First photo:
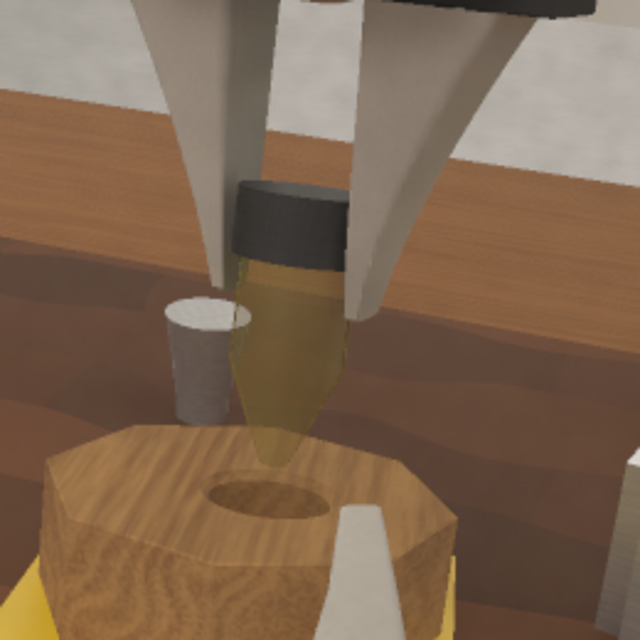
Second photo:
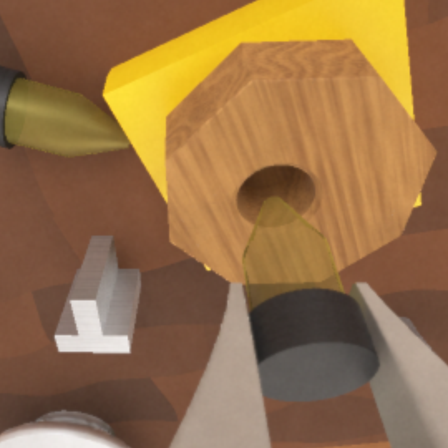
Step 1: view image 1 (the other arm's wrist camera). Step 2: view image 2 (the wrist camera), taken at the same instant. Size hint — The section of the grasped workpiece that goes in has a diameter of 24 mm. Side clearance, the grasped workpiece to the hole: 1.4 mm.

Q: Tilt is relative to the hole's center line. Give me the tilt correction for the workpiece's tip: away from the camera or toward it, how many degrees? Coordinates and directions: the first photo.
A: Away from the camera, 3°
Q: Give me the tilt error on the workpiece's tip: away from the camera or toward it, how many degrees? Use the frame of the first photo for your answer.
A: Toward the camera, 3°
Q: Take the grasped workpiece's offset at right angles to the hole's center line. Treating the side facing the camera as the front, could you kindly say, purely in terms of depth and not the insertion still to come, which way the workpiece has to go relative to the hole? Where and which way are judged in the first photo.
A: Toward the back
